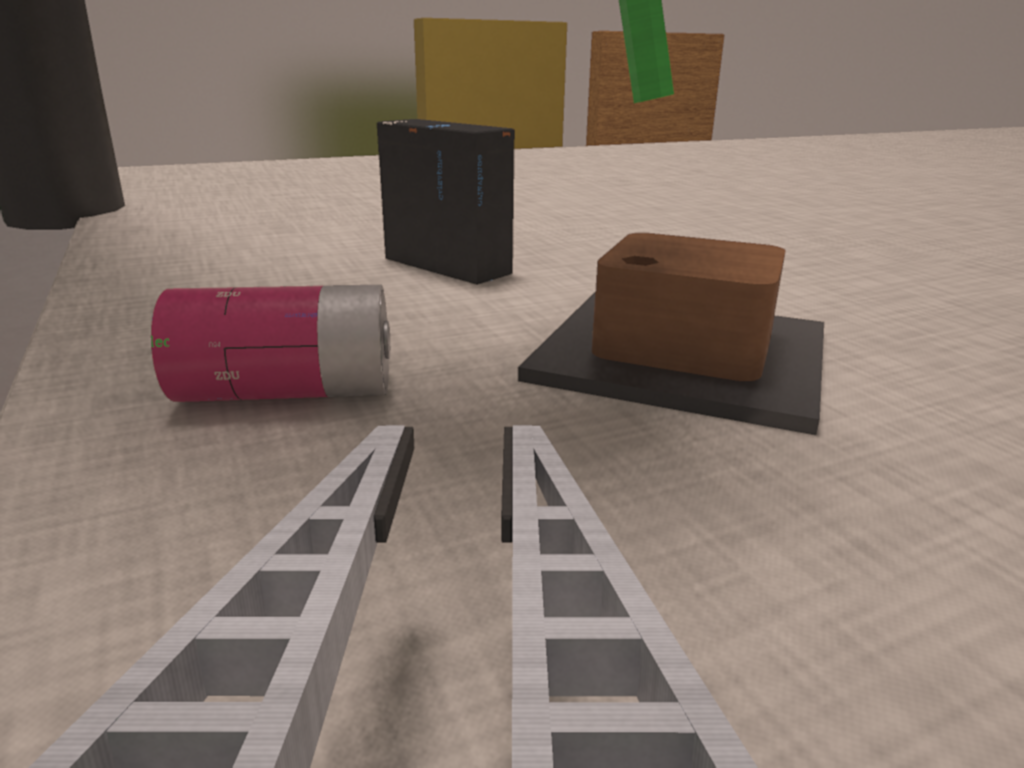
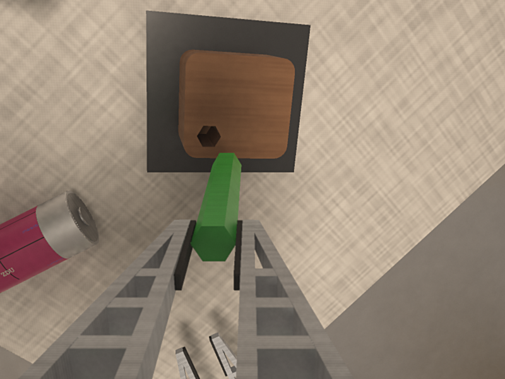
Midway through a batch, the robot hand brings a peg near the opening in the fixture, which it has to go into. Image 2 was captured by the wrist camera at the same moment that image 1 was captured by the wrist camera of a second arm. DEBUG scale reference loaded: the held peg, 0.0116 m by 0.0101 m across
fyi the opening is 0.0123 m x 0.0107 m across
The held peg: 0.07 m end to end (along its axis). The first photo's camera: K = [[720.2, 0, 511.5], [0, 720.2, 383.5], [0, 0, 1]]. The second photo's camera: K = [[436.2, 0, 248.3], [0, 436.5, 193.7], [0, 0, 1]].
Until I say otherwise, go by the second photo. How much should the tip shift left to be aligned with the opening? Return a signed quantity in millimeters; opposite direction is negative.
0.0
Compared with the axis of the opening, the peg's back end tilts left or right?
Left
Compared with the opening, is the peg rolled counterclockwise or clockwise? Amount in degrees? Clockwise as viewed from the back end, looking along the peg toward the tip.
4 deg counterclockwise
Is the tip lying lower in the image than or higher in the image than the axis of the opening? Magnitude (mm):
0.7 mm lower
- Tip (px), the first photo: (653, 98)
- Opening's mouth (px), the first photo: (640, 260)
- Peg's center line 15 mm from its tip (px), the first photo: (645, 42)
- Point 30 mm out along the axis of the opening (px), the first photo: (648, 162)
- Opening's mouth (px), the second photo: (209, 136)
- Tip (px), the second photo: (227, 164)
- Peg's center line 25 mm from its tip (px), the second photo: (223, 185)
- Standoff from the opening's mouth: 47.7 mm
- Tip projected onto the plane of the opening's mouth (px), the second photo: (208, 137)
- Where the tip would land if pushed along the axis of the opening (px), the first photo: (639, 261)
